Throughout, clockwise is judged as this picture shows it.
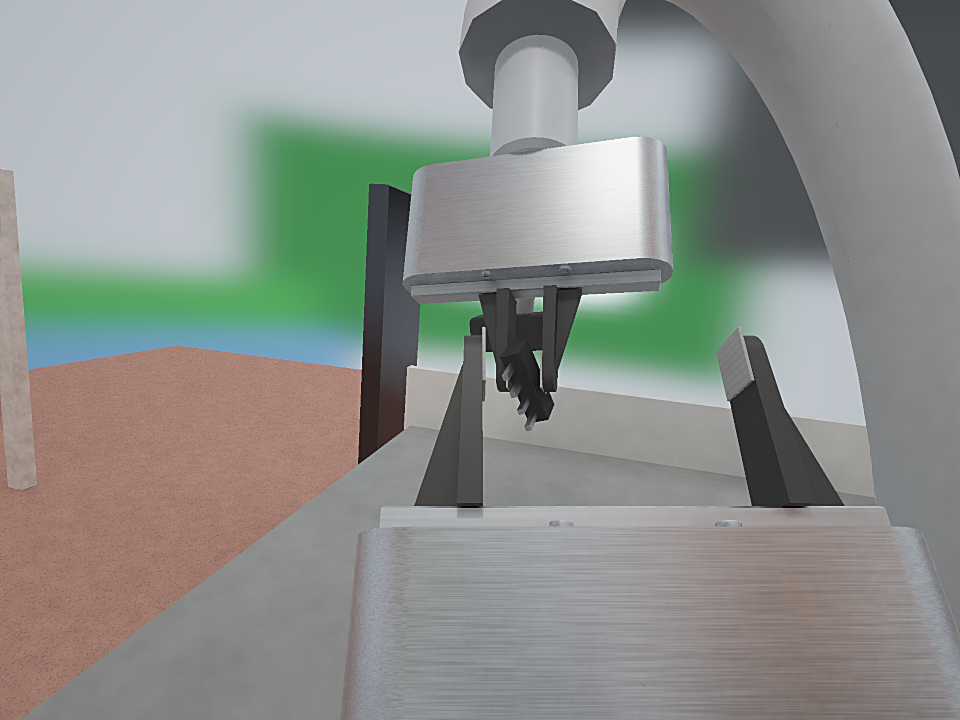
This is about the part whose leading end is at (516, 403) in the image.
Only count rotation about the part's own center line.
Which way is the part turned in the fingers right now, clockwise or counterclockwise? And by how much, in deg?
Counterclockwise, 16°
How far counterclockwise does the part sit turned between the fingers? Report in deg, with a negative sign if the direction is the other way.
16
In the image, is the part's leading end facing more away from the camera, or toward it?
Toward
